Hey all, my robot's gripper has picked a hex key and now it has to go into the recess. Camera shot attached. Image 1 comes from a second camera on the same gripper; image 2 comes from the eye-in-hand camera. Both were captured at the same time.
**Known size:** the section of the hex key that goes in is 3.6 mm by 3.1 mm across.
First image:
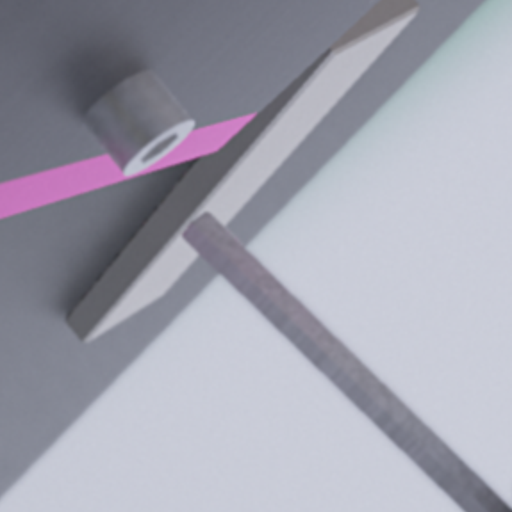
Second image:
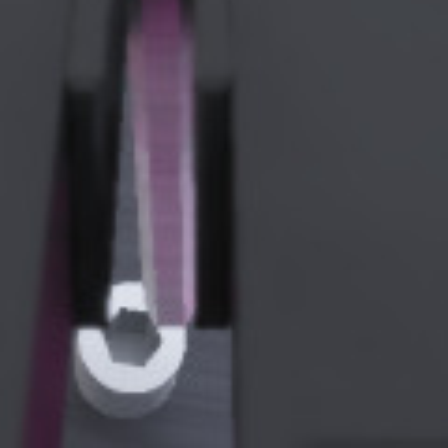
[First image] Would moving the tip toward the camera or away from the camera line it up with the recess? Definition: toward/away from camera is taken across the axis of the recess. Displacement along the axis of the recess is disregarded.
toward
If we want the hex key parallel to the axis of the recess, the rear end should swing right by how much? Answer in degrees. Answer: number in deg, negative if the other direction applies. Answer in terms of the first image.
-6.2
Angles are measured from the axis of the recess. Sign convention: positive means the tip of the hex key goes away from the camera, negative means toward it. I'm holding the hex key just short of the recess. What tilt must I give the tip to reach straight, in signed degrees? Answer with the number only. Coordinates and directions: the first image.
-2.9
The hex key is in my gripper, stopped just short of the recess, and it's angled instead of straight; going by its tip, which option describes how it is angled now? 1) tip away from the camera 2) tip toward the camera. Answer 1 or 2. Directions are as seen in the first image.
1
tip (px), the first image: (195, 223)
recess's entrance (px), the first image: (159, 148)
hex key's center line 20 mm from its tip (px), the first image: (362, 387)
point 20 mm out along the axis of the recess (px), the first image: (310, 331)
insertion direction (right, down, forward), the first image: [-0.62, -0.78, -0.09]
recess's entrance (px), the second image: (132, 337)
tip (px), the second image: (170, 305)
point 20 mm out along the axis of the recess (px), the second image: (161, 220)
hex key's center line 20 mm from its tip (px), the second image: (166, 171)
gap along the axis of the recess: 7 mm
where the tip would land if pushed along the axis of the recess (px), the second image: (160, 341)
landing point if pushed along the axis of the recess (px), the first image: (144, 162)
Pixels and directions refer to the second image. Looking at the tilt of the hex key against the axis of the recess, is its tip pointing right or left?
right
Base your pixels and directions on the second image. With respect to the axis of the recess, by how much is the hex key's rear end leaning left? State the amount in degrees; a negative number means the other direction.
6.8
